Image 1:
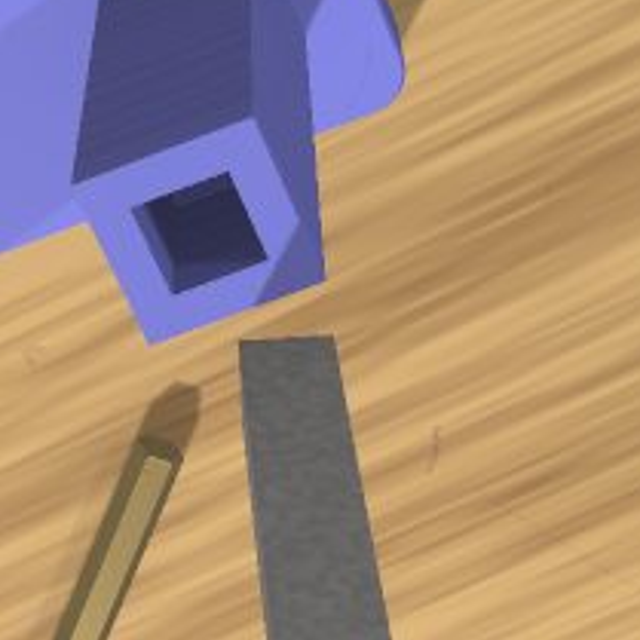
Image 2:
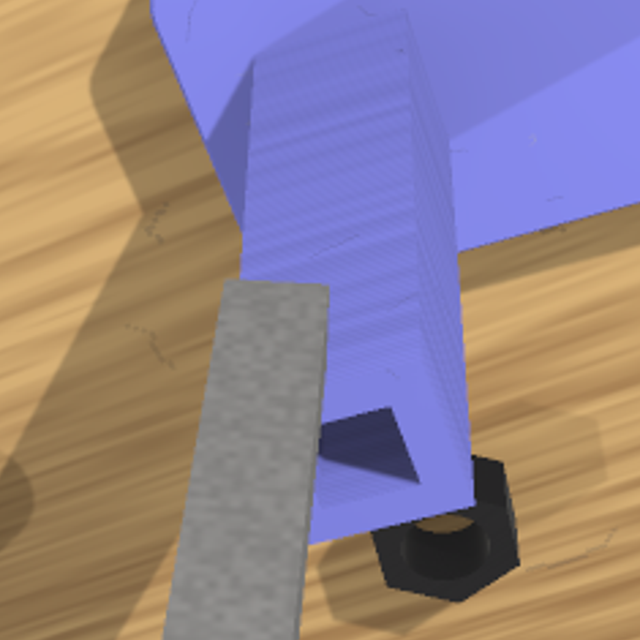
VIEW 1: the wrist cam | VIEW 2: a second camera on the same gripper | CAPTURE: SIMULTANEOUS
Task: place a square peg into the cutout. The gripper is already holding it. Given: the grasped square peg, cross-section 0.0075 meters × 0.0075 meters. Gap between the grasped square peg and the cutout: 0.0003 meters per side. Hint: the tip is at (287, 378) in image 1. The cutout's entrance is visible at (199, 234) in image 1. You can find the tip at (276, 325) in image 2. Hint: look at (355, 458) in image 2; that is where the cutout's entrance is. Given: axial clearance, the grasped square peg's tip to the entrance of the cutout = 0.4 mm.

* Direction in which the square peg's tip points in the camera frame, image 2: [0.09, -0.67, 0.73]
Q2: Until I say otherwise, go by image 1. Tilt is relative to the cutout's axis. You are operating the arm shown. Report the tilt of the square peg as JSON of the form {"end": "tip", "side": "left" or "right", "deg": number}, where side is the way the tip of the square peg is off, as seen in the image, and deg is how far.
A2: {"end": "tip", "side": "left", "deg": 3}
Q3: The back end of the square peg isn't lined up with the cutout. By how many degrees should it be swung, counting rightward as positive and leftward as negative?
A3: -3°
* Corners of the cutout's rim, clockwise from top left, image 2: (288, 432), (390, 406), (421, 484), (321, 508)
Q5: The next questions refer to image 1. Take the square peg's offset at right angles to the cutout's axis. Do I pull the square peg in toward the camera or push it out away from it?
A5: Pull it in toward the camera, 12.5 mm.
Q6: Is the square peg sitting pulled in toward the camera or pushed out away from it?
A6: Pushed out away from the camera, 12.5 mm.
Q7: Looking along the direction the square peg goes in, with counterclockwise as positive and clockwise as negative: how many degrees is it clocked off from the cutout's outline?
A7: -20°
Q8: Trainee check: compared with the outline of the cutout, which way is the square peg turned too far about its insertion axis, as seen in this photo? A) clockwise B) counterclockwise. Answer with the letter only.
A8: A
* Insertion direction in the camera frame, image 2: [0.04, -0.69, 0.72]
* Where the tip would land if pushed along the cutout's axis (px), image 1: (287, 375)
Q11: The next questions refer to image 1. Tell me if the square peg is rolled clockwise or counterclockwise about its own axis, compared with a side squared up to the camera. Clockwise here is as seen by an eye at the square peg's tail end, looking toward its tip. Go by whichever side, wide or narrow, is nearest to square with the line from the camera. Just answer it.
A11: Clockwise
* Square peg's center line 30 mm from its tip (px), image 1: (321, 604)
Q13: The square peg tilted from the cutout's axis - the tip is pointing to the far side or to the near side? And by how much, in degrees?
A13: Near side, 1°
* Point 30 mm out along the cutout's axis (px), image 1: (194, 434)
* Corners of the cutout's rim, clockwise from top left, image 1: (129, 208), (228, 170), (269, 260), (172, 296)
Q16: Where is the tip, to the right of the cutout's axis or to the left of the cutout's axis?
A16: Right
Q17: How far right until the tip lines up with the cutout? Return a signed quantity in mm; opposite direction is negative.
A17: -6.7
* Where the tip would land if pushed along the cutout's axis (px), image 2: (276, 321)
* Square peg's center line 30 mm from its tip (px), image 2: (238, 604)
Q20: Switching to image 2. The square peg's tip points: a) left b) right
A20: b
